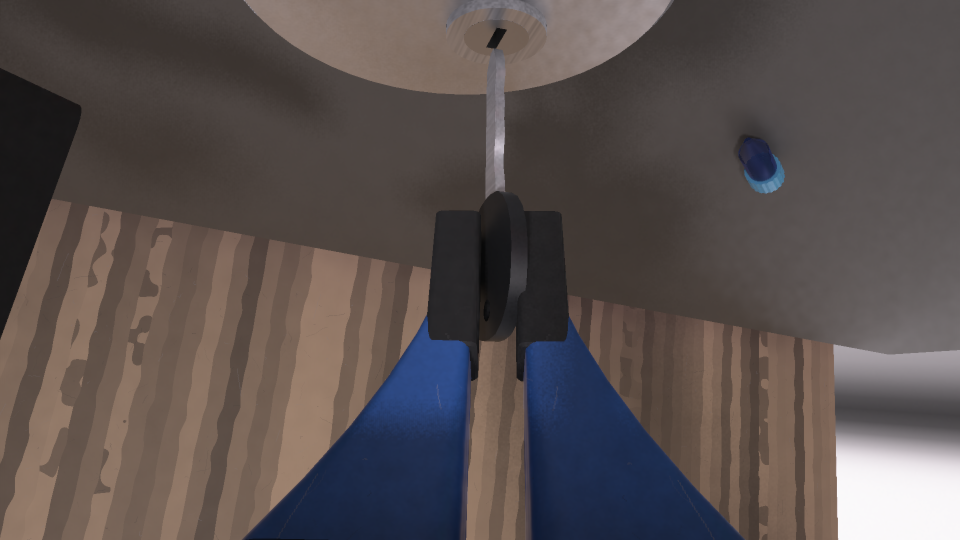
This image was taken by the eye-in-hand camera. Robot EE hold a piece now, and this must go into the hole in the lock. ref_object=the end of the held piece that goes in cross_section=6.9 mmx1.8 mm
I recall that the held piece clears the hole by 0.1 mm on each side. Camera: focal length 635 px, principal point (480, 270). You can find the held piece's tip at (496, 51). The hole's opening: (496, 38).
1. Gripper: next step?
It's lined up and straight, so push it straight in.

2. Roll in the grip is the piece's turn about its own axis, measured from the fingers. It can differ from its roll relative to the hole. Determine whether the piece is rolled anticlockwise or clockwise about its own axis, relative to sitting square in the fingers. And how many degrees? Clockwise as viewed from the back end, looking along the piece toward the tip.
17.8° clockwise
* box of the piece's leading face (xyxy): [490, 48, 502, 55]
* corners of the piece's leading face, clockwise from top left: (493, 48), (502, 49), (499, 55), (490, 53)
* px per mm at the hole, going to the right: 5.0
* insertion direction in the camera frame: [0.01, -0.98, 0.21]
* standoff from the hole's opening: 2.9 mm
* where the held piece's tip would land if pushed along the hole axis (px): (496, 38)
